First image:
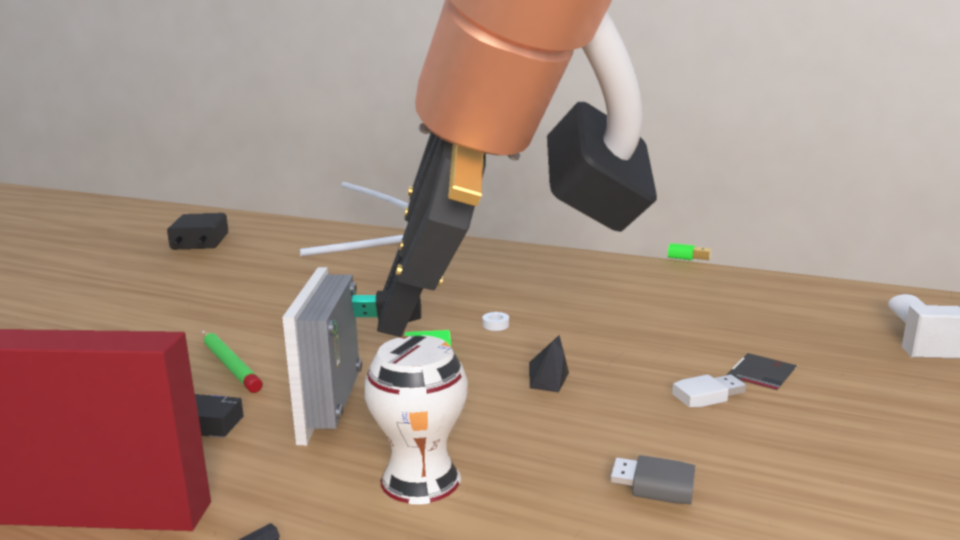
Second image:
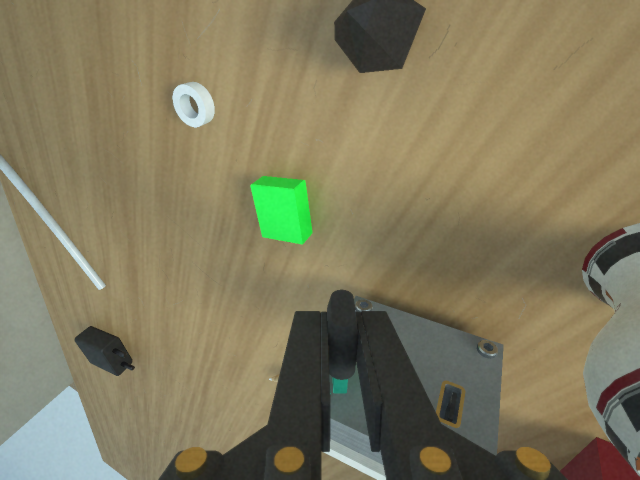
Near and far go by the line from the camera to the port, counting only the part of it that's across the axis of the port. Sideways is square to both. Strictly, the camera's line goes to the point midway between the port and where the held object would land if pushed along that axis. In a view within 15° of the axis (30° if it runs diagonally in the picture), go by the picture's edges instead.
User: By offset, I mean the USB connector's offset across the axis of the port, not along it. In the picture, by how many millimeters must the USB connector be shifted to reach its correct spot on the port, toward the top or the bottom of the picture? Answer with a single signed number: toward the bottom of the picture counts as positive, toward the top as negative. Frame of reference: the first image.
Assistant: +21.3 mm
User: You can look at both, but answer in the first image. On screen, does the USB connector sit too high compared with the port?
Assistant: Yes
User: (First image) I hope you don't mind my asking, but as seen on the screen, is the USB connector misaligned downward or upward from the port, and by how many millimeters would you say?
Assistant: Upward, 21.3 mm
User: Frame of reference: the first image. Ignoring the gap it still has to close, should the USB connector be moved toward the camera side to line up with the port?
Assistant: Yes
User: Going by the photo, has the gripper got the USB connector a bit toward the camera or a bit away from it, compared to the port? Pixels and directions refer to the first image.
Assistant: A bit away from the camera, 29.4 mm.
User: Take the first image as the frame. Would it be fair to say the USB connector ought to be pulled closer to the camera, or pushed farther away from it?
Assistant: pulled
